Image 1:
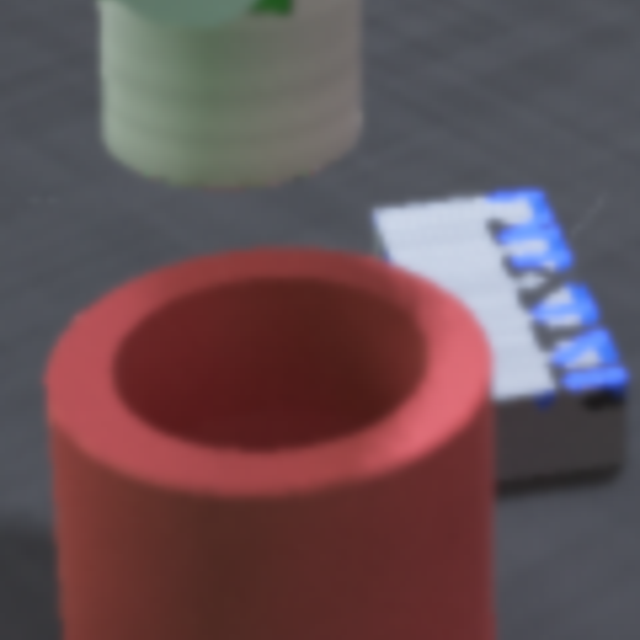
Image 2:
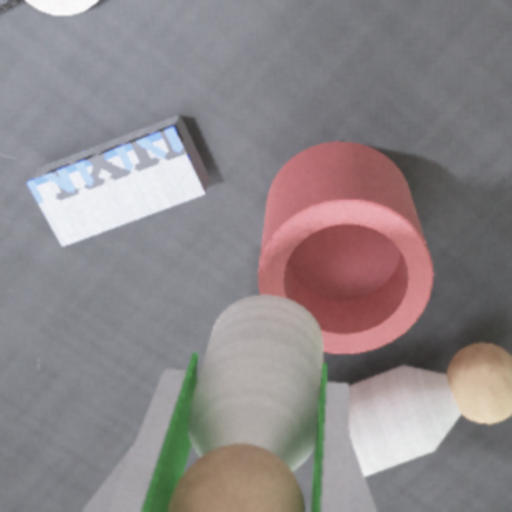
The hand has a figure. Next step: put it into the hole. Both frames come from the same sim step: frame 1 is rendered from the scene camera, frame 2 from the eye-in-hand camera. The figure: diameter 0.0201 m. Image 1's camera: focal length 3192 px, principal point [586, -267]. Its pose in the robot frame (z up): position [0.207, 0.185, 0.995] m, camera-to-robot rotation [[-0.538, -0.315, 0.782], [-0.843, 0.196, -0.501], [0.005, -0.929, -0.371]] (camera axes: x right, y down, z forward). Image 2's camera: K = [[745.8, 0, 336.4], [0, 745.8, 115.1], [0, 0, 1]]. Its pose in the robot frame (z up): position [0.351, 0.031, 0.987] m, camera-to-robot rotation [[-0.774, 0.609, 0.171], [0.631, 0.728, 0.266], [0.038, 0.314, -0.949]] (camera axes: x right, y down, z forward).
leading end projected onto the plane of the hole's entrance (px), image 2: [270, 308]
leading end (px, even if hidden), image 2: [267, 342]

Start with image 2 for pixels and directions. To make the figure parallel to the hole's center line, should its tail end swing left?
no

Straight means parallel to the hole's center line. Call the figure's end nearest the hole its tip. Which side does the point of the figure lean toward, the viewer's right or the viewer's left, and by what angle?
The viewer's right, 3.1°
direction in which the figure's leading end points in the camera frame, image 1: [-0.01, 0.95, 0.32]
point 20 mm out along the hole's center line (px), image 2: [352, 343]
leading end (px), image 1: [233, 133]
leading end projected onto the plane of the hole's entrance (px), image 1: [238, 255]
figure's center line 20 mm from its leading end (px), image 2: [254, 420]

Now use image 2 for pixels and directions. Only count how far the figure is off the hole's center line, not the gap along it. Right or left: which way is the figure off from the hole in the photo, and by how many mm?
Left, 14.5 mm

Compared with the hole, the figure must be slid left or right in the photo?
Right
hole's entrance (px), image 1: [270, 360]

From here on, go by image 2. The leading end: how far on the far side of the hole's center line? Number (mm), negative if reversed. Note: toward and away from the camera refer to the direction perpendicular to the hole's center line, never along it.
5.9

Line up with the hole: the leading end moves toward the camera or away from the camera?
toward
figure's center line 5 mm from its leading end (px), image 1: [232, 75]
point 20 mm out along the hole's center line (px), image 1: [262, 126]
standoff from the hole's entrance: 11.0 mm
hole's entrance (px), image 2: [346, 280]
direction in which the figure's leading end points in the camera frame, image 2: [0.02, -0.31, 0.95]
